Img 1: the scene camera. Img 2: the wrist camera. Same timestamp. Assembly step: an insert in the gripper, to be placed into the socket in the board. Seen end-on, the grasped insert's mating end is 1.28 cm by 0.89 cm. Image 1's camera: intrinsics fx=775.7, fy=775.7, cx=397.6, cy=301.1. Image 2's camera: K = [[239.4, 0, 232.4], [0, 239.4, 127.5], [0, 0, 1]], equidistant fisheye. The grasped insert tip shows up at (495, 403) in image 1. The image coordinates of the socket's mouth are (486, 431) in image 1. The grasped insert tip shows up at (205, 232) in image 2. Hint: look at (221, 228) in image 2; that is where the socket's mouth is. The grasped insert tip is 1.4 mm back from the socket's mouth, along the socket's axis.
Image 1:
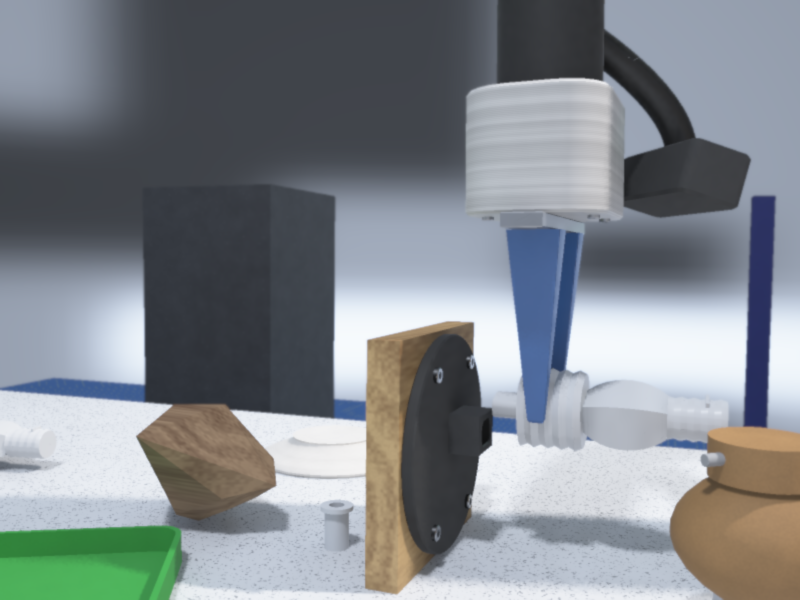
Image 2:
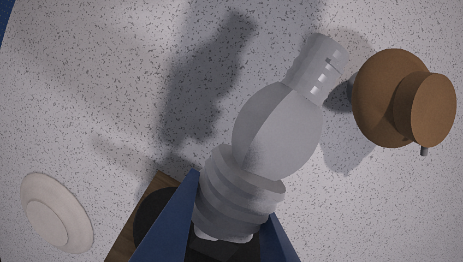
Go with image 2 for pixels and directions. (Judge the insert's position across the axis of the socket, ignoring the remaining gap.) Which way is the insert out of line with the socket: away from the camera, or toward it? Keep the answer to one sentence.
It is out of line toward the camera.
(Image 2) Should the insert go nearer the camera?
No
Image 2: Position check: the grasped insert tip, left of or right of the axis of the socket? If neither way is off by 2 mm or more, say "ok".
left
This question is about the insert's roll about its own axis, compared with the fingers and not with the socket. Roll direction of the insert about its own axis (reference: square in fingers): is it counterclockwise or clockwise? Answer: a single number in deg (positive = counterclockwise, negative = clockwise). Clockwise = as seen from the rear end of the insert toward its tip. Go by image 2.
17.5
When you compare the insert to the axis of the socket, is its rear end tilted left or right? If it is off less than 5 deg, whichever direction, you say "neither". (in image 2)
neither
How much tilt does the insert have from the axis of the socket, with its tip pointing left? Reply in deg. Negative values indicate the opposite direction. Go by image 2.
-1.1
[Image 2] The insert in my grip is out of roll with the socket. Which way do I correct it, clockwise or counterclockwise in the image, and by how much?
Clockwise, by 17.5°.
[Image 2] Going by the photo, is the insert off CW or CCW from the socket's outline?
It's off 17.5° CCW.
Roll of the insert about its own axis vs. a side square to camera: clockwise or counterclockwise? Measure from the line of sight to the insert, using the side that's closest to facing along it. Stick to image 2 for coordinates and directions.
counterclockwise
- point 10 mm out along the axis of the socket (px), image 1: (508, 433)
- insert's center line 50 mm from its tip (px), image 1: (608, 412)
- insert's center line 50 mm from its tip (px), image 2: (266, 147)
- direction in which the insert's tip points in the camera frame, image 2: [-0.51, 0.83, 0.22]
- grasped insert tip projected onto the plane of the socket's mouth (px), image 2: (204, 234)
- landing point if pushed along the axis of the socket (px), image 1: (492, 403)
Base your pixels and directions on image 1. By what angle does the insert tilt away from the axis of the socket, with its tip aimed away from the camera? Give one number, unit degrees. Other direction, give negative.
-1.2
